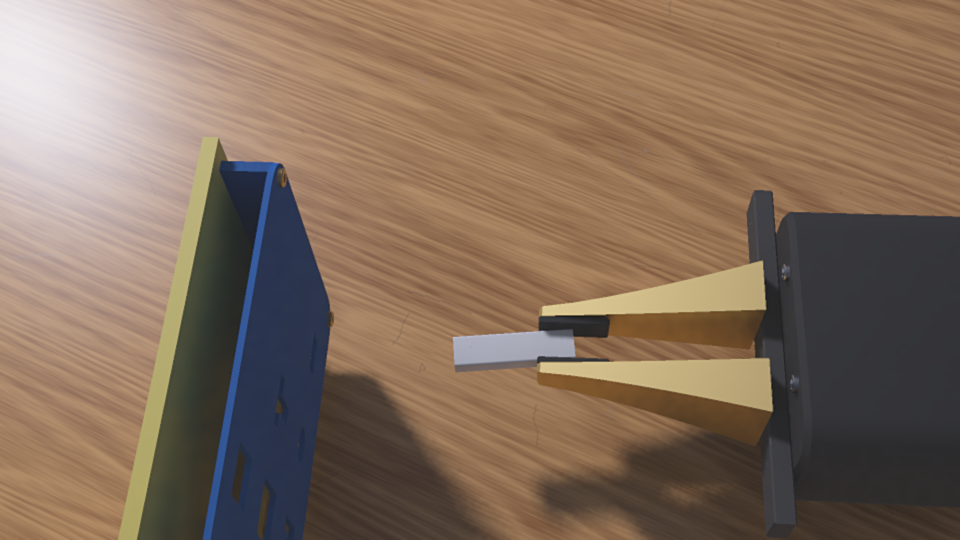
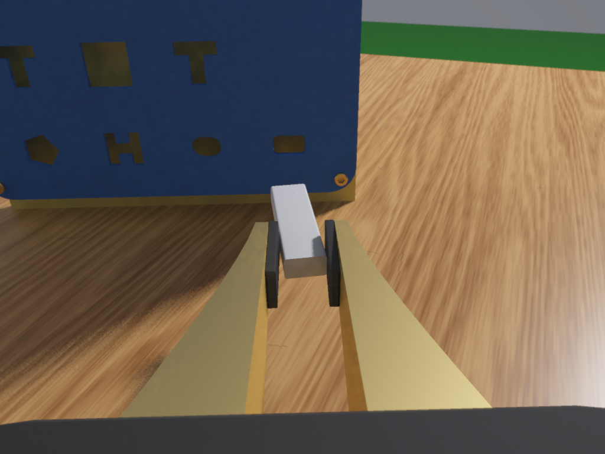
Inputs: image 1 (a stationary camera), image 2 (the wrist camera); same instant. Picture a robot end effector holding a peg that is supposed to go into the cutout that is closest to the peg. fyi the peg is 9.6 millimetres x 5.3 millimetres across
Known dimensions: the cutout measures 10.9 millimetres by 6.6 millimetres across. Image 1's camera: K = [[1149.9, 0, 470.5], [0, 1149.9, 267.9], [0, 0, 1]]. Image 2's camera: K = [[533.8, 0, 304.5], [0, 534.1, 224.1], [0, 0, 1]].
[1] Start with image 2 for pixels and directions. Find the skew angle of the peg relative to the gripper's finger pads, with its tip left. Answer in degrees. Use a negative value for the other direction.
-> 7

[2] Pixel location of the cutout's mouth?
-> (289,145)

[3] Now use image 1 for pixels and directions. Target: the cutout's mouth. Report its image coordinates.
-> (314,354)

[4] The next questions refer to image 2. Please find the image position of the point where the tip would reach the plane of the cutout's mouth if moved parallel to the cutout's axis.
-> (289,137)

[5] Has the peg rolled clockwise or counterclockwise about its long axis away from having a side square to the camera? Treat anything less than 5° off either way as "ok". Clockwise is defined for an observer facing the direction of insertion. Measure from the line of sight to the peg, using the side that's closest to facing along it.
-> Clockwise

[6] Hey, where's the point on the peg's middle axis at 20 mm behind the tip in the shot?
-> (297,231)

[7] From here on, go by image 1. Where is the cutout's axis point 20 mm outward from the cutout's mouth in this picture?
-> (380,356)

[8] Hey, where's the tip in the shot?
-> (454,354)

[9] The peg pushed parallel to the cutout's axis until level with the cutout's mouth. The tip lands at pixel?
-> (312,349)

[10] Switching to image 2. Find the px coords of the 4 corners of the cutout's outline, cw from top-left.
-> (272,136), (304,136), (304,153), (273,154)

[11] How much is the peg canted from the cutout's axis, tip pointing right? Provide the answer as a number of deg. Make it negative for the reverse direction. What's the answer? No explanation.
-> -7

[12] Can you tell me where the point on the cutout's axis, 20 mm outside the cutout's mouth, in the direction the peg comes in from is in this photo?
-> (288,169)

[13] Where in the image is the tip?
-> (288,193)

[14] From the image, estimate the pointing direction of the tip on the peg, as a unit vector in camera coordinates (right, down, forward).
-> [-0.14, -0.51, 0.85]

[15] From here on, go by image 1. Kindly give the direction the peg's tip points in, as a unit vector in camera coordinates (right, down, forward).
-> [-1.00, 0.07, 0.01]

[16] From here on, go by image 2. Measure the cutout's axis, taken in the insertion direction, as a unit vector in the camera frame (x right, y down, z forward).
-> [-0.02, -0.51, 0.86]

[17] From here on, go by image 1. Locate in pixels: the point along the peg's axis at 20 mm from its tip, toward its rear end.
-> (522,350)

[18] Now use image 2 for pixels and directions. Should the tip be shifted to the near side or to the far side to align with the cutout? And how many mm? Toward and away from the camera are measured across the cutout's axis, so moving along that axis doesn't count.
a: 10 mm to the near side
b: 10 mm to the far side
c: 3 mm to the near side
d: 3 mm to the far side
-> d

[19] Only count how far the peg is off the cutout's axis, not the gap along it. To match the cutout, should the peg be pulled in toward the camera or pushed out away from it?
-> Pushed out

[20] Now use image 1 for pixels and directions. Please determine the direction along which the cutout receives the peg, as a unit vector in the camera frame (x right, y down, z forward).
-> [-1.00, -0.03, 0.07]

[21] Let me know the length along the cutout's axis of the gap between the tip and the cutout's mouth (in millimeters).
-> 42
